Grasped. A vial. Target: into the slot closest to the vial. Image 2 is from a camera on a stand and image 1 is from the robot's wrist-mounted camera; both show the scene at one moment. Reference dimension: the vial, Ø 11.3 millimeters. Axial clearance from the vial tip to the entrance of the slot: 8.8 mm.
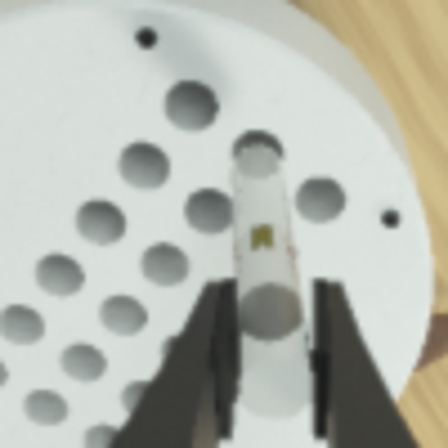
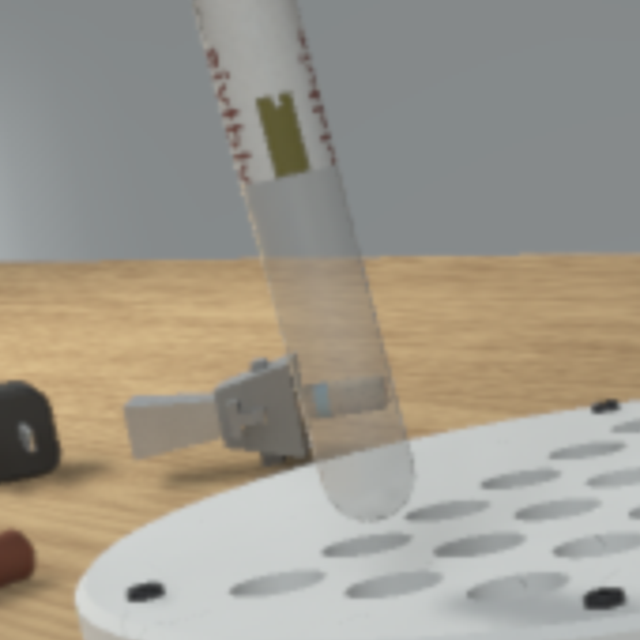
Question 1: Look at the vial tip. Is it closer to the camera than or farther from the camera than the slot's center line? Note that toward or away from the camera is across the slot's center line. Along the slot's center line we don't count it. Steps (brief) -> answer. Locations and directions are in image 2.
Image 2: tip at (379, 518), slot at (394, 584)
Image 1: tip at (256, 161), slot at (257, 154)
Let g be the gap along the axis, d the offset away from image 2's camera, and s the offset to the right in image 2
s ≈ -0.3 mm
In image 2 it looks 8.1 mm out along the axis: 0.97 g + 0.22 d = 8.1
In image 1 it looks 1.5 mm out along the axis: 0.39 g + 0.91 d + 0.12 s = 1.5
Solving: g = 8.8 mm, d = -2.1 mm
=> closer
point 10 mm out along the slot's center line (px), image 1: (255, 172)
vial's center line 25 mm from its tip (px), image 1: (261, 211)
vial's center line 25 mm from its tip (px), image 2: (326, 315)
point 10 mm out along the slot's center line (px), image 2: (380, 505)
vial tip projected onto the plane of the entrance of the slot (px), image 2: (392, 589)
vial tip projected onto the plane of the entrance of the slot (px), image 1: (258, 146)
